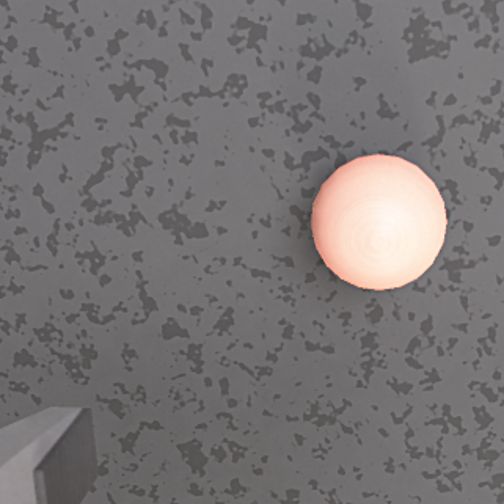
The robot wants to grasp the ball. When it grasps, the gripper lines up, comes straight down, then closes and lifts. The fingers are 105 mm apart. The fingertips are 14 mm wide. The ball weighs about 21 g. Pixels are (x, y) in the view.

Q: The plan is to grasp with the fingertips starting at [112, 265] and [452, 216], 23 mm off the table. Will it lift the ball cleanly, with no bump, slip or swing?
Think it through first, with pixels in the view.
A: Way in: clear.
The fingers overlap it by 18 mm from their tips.
Width at the pads: 39 mm
Once gripped, the pads press on it about 10° from head-on.
Weight: about 21 g
Center of mass: [378, 222], 1 mm horizontally from the middle of where it's gripped
The pads can hold that.
Answer: Yes
